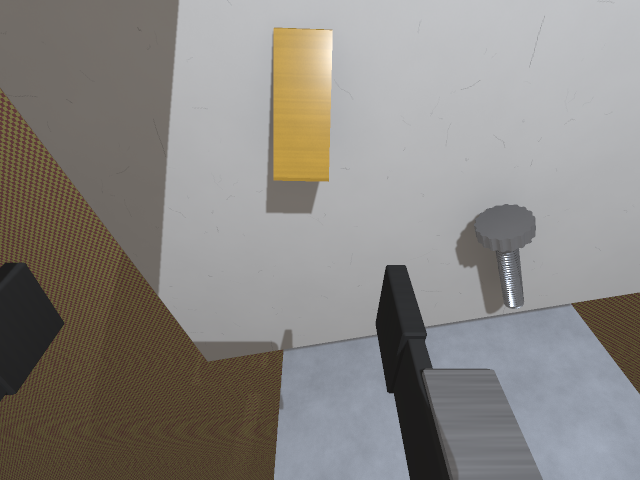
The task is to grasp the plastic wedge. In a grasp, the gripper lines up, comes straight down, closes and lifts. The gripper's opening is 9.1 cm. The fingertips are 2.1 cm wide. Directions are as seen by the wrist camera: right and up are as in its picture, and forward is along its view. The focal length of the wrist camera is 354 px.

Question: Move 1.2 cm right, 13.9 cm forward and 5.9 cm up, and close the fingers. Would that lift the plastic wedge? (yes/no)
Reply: no

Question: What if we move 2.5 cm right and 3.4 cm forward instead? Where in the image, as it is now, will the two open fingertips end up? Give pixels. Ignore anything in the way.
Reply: (186, 280) and (431, 281)

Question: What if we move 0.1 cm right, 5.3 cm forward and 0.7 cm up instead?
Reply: (146, 258) and (360, 259)
